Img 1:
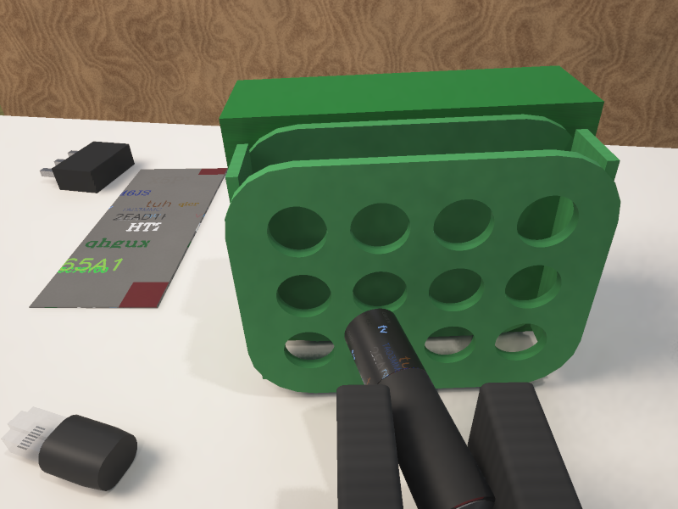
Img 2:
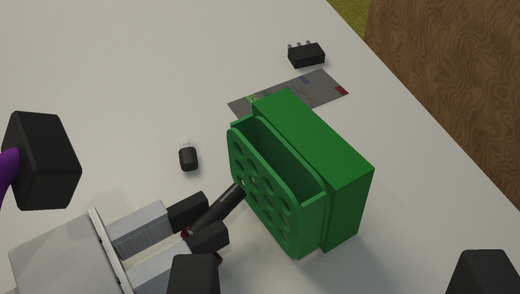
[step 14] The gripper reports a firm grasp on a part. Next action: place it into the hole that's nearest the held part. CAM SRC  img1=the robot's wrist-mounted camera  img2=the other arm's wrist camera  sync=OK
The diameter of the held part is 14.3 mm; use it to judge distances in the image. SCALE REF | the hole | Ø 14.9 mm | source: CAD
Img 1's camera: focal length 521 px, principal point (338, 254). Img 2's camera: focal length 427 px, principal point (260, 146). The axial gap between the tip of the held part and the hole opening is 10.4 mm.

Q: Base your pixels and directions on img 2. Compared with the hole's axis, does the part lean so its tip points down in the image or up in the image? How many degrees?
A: Up, 17 deg

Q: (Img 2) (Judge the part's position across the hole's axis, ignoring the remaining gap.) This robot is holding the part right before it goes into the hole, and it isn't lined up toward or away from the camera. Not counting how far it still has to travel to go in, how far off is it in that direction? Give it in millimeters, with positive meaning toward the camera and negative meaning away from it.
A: -4 mm

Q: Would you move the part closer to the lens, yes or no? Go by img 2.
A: Yes

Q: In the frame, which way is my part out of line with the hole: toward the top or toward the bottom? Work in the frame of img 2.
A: top

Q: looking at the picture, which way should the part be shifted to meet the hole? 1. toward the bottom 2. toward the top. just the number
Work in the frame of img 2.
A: 1

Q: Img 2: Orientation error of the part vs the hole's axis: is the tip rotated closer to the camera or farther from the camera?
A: Farther
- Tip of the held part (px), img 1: (370, 327)
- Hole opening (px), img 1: (380, 293)
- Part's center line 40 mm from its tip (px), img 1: (440, 470)
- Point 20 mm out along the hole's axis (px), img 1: (386, 347)
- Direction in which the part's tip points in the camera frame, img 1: [-0.31, -0.61, 0.73]
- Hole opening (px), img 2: (253, 184)
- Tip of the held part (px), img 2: (239, 189)
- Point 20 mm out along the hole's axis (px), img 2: (230, 196)
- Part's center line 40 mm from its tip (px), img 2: (203, 226)
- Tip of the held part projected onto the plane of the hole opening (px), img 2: (251, 183)
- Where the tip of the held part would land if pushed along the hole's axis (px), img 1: (367, 301)

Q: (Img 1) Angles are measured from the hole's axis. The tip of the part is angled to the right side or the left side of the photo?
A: It is angled to the left side.

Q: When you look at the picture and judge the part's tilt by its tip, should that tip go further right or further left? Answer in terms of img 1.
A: The tip should go further right.
